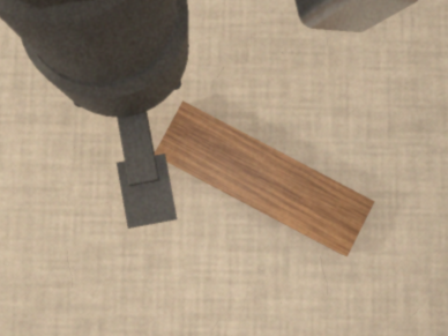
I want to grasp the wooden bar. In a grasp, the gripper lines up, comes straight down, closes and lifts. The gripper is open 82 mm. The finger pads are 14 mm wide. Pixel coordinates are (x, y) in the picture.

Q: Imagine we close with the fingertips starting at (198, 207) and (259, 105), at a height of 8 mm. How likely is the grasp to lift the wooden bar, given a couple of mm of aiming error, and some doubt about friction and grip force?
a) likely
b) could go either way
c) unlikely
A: a
